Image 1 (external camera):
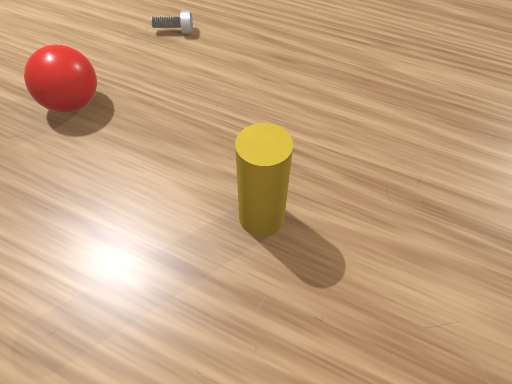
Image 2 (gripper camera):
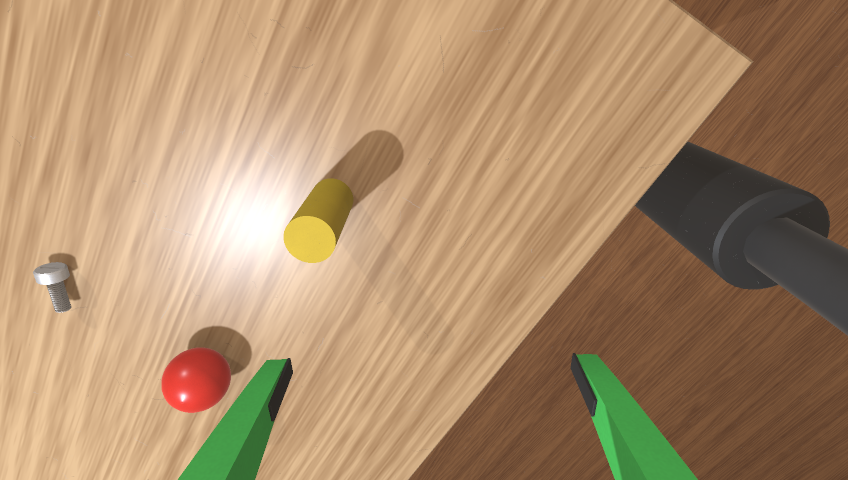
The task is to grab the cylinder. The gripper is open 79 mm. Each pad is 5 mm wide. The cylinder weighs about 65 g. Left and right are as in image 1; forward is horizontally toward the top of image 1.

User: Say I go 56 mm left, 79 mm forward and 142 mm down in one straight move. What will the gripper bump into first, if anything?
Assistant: Nothing
